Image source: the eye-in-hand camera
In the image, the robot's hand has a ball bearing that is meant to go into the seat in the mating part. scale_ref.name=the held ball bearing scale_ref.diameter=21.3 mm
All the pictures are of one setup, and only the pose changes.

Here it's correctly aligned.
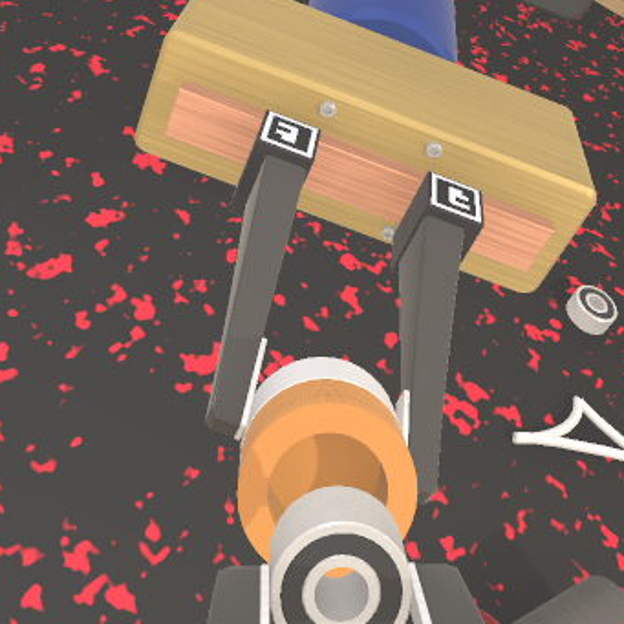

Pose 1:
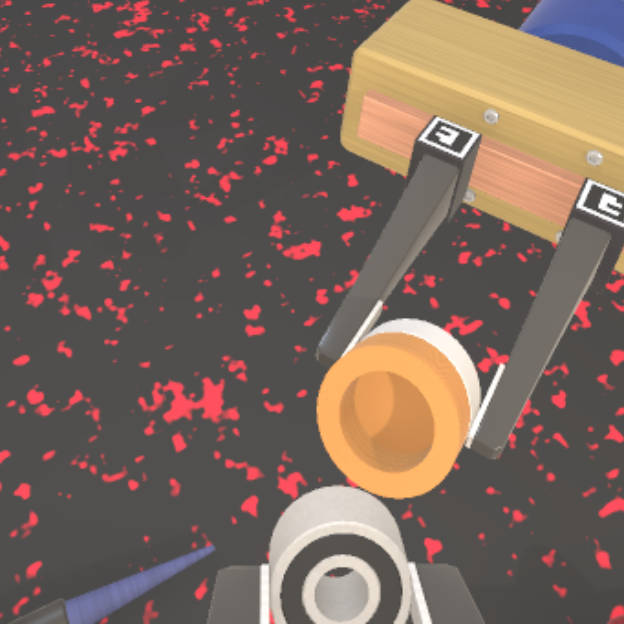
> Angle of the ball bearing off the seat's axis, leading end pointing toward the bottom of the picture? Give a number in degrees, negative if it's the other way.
-2

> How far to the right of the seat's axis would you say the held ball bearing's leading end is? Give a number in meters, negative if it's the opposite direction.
0.007

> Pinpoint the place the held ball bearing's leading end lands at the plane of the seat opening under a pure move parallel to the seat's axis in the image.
(418, 430)

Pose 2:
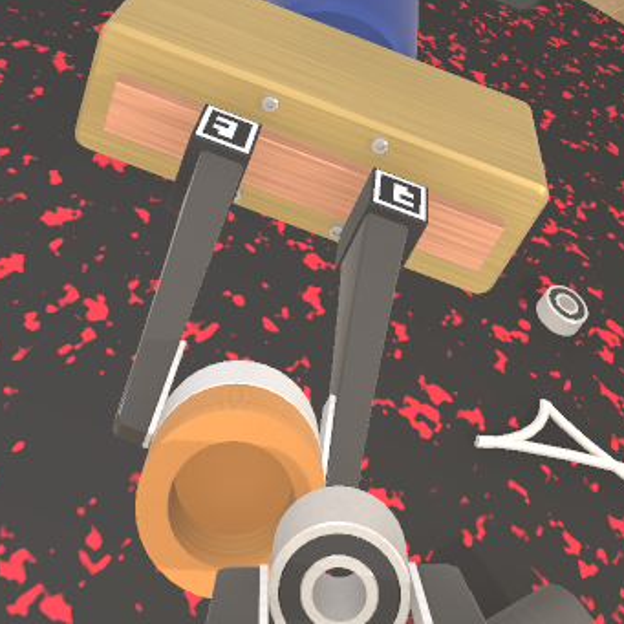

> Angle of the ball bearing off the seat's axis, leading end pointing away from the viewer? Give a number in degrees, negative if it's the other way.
0

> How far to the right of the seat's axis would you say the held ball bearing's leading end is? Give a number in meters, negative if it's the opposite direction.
0.018

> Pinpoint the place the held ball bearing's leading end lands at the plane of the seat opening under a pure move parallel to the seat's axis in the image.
(333, 513)
